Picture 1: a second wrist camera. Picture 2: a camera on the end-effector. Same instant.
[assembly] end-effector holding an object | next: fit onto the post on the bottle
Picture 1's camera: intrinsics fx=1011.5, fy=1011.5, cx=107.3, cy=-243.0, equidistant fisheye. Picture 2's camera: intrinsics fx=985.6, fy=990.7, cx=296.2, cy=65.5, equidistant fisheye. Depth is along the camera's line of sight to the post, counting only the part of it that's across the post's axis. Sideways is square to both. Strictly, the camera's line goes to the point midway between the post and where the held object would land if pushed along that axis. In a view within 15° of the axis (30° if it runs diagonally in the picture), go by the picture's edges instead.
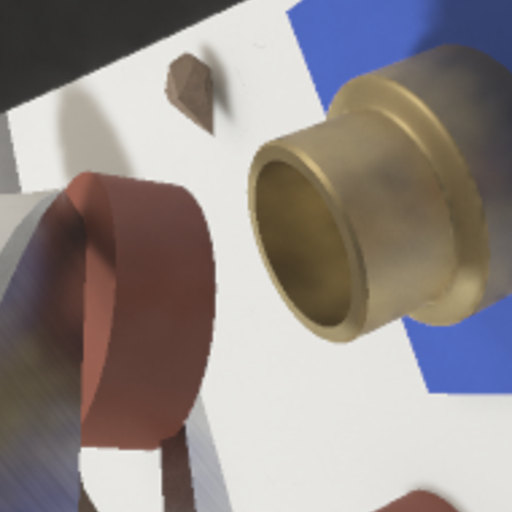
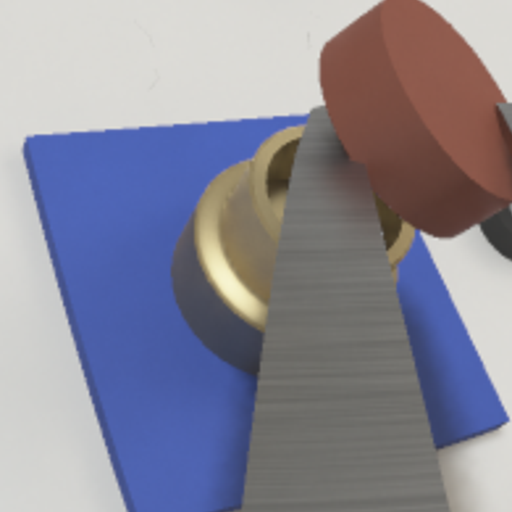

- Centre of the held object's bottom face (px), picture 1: (157, 317)
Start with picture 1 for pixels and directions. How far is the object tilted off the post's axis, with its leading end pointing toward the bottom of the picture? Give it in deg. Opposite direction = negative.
23.9
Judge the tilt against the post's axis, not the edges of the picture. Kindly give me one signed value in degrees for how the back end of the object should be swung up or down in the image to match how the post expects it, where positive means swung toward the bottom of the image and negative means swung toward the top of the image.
+23.9°
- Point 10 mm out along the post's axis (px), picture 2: (354, 170)
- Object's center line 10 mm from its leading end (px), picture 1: (98, 311)
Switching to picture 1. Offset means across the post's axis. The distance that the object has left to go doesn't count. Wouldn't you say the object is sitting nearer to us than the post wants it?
Yes
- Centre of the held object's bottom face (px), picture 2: (397, 135)
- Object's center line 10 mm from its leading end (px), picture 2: (437, 108)
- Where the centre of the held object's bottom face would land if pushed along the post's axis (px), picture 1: (318, 256)
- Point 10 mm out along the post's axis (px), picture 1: (251, 264)
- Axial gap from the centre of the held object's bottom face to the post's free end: 30.6 mm
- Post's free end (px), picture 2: (336, 196)
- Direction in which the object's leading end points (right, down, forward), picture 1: [0.94, 0.26, 0.22]
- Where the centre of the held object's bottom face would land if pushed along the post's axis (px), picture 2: (335, 218)
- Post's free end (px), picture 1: (300, 245)
